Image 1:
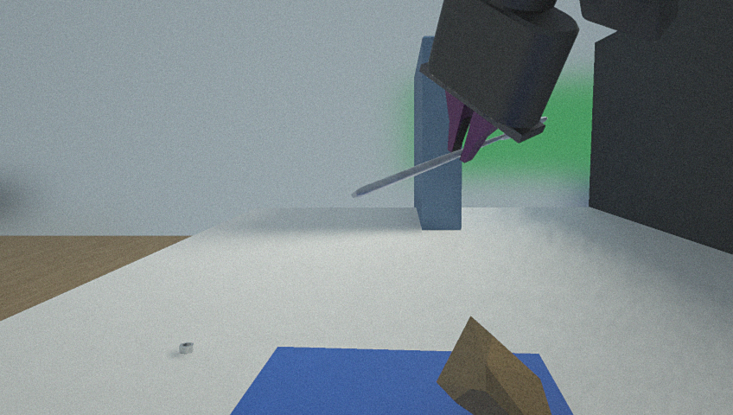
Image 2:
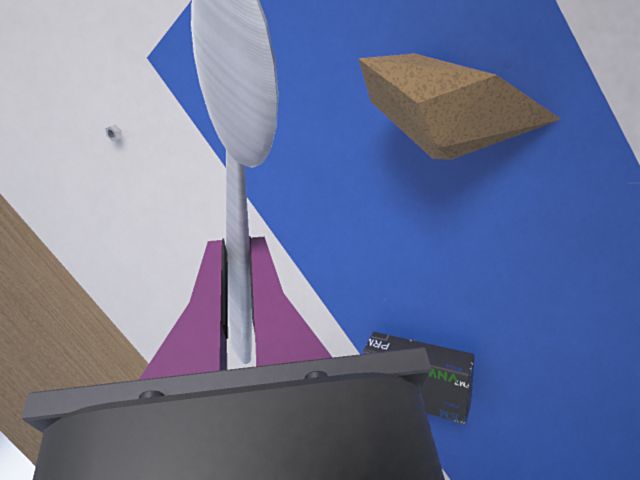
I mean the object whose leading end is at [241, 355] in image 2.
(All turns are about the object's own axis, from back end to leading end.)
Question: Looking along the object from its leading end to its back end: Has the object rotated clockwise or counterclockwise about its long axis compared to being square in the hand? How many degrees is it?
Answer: Clockwise, 31°
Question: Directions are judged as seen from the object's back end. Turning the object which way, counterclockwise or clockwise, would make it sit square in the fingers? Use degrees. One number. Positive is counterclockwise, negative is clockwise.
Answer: -31
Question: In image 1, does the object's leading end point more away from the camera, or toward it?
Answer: Toward
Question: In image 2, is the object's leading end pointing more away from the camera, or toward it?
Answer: Away
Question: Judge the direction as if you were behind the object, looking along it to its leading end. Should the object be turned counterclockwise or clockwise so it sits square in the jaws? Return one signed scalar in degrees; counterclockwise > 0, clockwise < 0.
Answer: -31
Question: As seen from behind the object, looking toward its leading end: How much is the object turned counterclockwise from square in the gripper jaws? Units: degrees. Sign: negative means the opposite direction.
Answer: +31
